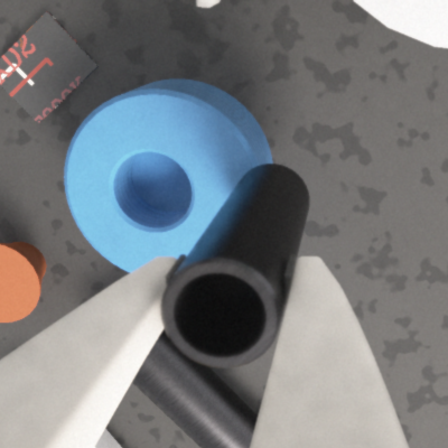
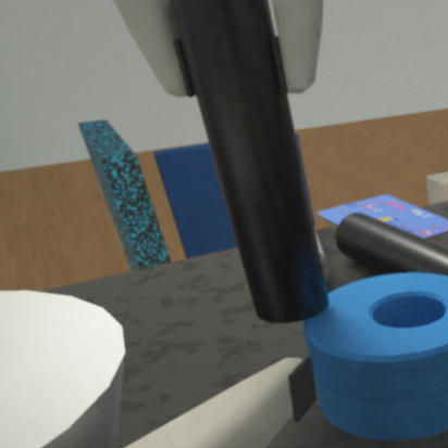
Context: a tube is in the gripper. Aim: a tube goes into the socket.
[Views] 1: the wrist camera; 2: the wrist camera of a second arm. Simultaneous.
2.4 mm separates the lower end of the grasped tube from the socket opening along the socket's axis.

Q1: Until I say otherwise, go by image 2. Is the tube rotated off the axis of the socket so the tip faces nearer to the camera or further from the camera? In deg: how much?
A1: 1 degree further

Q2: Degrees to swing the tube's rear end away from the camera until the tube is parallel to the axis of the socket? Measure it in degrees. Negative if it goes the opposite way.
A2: +1
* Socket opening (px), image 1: (151, 191)
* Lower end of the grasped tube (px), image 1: (272, 200)
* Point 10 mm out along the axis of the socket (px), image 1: (143, 199)
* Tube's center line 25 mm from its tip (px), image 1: (263, 221)
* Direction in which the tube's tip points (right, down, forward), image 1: [0.00, -0.34, 0.94]
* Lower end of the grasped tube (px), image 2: (292, 306)
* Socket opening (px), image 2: (409, 308)
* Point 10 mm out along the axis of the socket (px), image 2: (406, 283)
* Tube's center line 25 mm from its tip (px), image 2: (277, 239)
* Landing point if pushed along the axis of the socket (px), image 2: (294, 312)
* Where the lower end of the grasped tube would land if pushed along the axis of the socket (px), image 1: (273, 198)

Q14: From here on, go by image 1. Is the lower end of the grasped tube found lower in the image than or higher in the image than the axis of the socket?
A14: Lower

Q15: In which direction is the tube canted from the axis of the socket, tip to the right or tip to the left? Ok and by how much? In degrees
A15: 0 degrees
